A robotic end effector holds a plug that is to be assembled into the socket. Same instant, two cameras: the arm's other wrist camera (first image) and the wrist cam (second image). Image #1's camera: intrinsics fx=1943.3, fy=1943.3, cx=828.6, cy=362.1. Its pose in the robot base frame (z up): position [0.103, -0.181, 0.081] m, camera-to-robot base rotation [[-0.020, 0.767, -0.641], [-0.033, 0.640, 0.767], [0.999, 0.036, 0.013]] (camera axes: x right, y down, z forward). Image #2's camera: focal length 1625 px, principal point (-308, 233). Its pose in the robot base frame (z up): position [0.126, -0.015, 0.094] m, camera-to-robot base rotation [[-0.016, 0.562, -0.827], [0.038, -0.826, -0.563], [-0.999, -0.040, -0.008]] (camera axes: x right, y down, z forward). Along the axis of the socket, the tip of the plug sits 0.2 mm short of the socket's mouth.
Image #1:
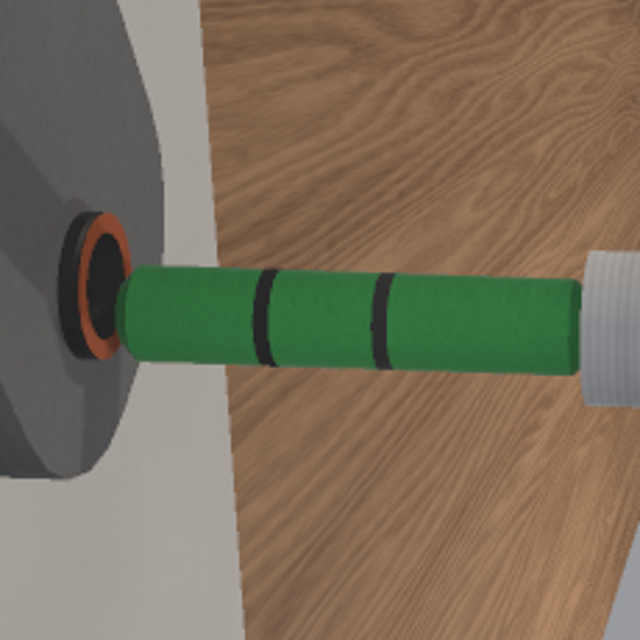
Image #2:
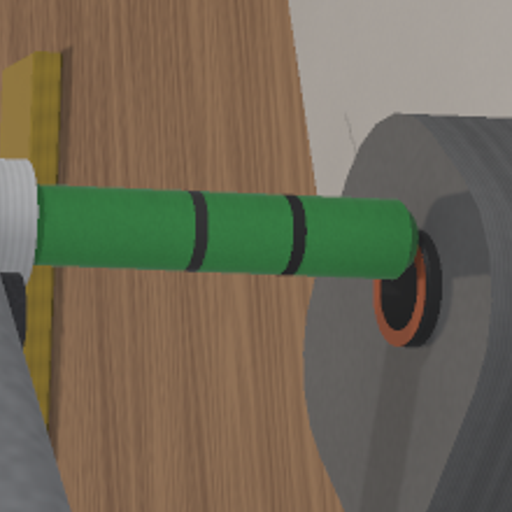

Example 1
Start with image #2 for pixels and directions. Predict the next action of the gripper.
Shift the plug 4 mm toward the bottom of the picture and 1 mm away from the viewer. Then guide it straight in.
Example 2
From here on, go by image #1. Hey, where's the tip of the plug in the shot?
(127, 312)
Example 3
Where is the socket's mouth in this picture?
(105, 286)
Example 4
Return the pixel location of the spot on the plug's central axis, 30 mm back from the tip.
(588, 328)
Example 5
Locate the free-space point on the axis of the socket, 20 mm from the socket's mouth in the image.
(422, 297)
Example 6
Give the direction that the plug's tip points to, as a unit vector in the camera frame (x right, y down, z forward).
[-1.00, -0.03, -0.01]
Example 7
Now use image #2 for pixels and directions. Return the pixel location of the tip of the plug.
(405, 240)
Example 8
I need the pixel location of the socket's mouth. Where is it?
(398, 287)
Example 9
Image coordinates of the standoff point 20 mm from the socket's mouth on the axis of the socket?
(146, 277)
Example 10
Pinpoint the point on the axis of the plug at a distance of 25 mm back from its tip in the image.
(87, 226)
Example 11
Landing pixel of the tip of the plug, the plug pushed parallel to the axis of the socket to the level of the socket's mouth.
(407, 240)
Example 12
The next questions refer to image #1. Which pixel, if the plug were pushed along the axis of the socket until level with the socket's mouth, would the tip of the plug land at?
(125, 312)
